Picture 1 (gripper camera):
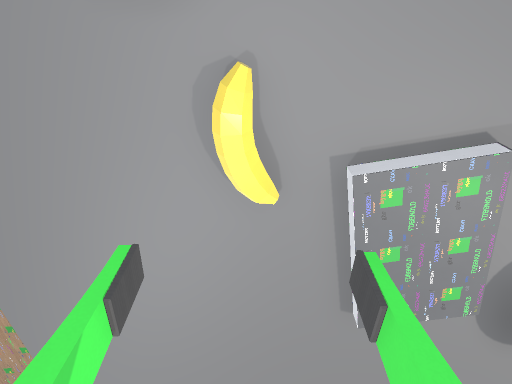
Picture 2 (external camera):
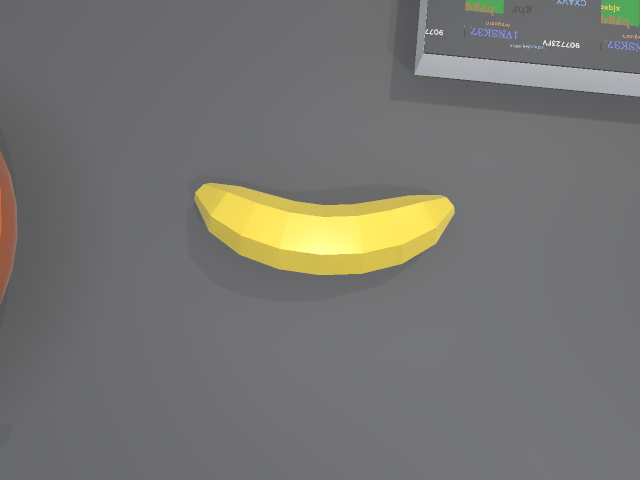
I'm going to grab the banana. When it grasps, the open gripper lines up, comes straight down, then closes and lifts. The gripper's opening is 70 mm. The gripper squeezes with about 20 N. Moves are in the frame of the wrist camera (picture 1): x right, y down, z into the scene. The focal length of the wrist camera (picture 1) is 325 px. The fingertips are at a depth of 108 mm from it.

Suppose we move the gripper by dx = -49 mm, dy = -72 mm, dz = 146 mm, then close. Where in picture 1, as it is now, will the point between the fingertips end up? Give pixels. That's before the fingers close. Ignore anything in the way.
(190, 129)

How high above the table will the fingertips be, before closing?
13 mm

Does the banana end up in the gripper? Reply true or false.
false
